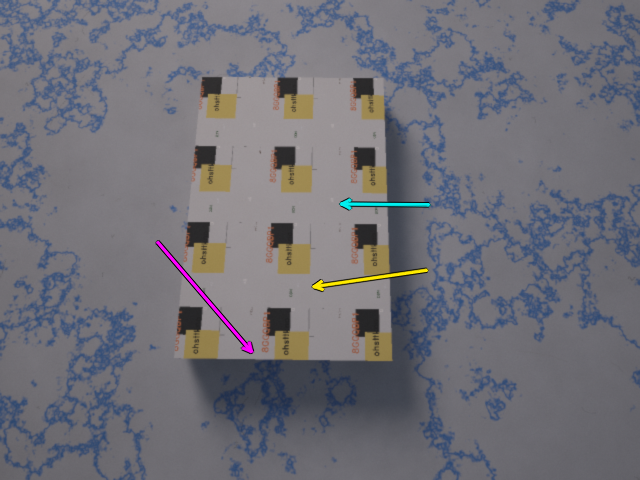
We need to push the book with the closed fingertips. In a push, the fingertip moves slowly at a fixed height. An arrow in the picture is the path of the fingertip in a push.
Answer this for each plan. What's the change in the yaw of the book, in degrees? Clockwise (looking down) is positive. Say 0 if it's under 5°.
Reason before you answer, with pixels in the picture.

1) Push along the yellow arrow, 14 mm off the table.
Center of mass: (289, 210)
Path: (426, 270) to (314, 286)
Looking along the push, its line passes 53 mm left of the center of mass.
Pushing on the left turns it clockwise.
Answer: 23
